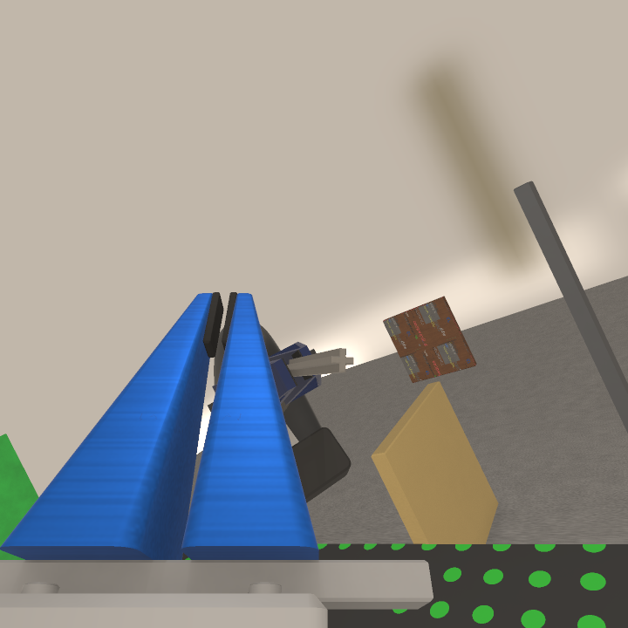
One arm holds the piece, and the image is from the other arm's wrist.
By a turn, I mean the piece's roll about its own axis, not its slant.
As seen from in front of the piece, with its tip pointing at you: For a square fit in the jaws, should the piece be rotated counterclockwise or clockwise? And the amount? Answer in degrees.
Counterclockwise, 30°
